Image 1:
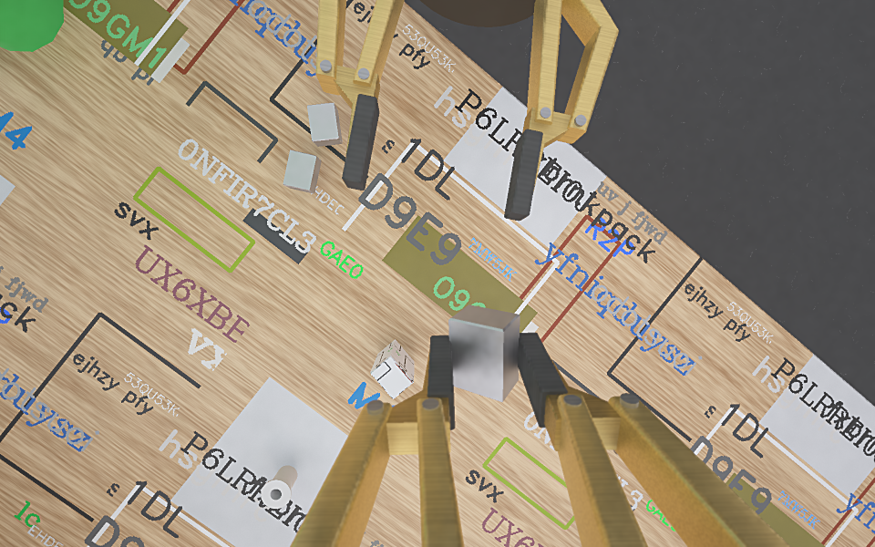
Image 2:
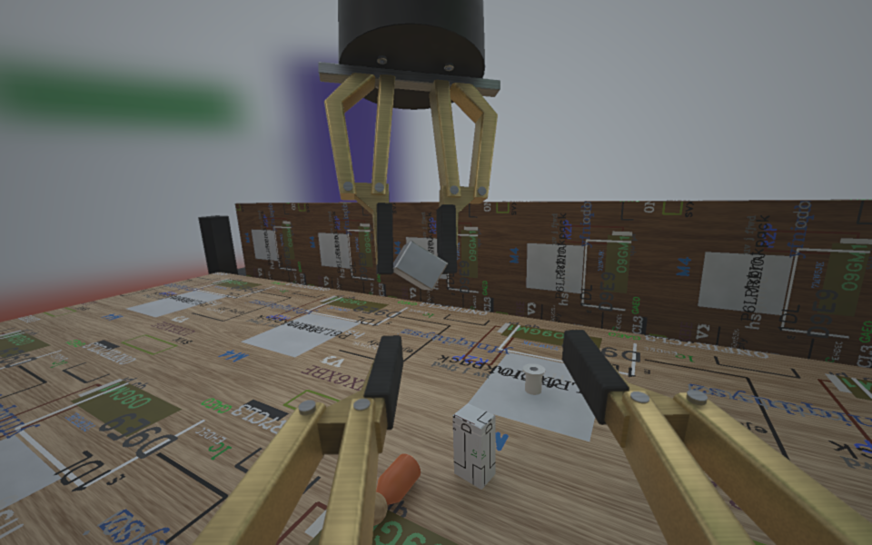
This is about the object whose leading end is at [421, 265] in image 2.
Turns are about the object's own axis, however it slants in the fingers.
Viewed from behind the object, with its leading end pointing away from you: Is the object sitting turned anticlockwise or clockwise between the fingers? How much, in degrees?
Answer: anticlockwise, 32°
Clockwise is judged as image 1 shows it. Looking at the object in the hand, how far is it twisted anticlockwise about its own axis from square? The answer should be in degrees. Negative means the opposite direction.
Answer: -32
